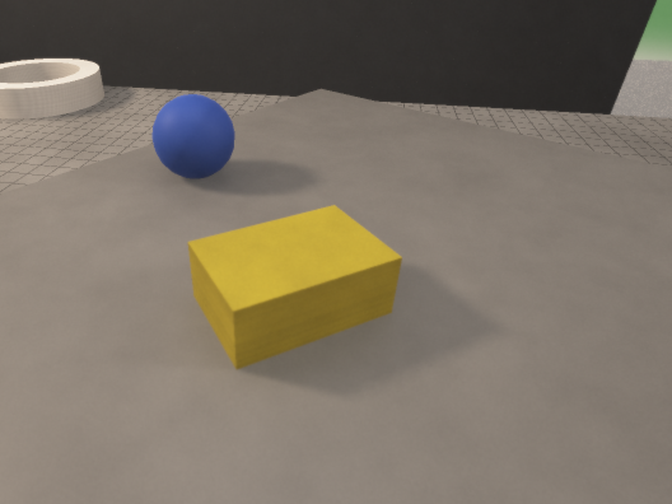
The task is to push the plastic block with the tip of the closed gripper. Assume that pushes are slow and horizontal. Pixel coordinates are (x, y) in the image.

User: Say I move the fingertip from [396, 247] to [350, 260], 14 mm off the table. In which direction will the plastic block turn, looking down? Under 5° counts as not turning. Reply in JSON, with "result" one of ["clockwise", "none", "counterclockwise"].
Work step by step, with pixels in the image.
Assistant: In the image, it goes mostly left.
The center of mass is at [291, 277].
The push's line passes through the center of mass.
Pushing left, through the center of mass, slides it with almost no turn.
Answer: {"result": "none"}
